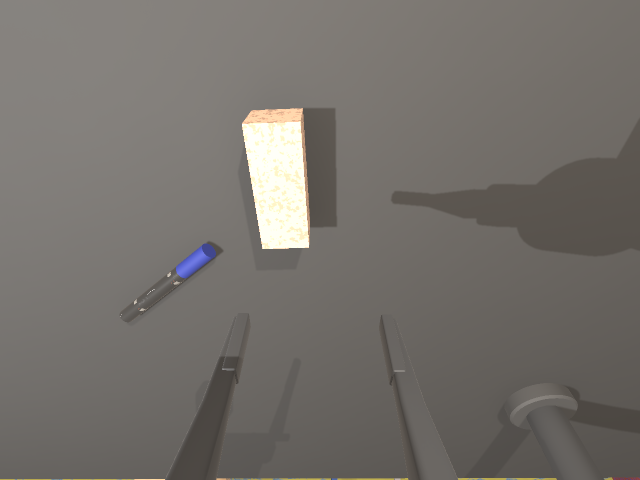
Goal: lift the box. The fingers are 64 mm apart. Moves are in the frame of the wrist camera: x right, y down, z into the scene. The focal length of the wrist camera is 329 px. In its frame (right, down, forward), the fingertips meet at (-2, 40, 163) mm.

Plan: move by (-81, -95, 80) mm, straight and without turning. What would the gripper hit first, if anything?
The box

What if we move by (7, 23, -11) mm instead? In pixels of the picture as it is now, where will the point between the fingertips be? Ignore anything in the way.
(329, 376)

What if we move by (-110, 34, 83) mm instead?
(169, 338)

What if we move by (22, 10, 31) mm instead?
(353, 325)

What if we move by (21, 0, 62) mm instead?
(347, 298)

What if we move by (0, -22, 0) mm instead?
(315, 275)

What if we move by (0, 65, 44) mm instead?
(316, 406)

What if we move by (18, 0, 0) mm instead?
(351, 320)
